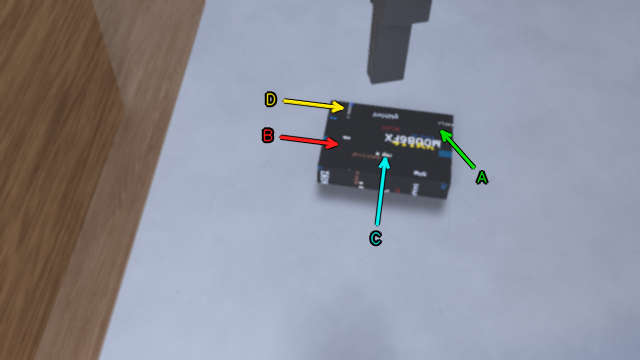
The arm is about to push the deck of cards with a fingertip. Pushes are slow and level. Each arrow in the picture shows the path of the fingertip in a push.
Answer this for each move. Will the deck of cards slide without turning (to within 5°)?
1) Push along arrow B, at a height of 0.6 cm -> Yes.
